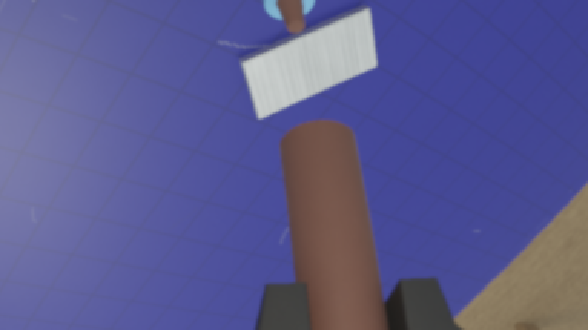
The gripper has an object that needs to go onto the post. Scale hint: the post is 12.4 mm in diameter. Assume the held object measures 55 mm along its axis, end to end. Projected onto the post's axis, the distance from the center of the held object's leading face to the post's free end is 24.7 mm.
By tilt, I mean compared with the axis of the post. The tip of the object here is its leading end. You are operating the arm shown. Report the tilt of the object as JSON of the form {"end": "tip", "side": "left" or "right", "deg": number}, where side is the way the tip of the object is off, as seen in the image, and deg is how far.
{"end": "tip", "side": "right", "deg": 3}
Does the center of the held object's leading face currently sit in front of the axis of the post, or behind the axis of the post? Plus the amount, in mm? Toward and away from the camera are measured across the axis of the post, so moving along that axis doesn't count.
behind, 8.0 mm
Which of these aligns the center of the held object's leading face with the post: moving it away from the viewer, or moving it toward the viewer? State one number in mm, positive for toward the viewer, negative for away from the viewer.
8.0
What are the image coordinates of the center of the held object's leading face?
(317, 142)
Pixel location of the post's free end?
(296, 27)
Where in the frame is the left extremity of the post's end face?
(287, 29)
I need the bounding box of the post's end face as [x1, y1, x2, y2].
[287, 21, 304, 33]
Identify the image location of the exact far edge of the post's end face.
(297, 32)
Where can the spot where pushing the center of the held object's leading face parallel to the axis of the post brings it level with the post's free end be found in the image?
(296, 52)
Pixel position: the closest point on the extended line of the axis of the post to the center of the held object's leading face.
(318, 118)
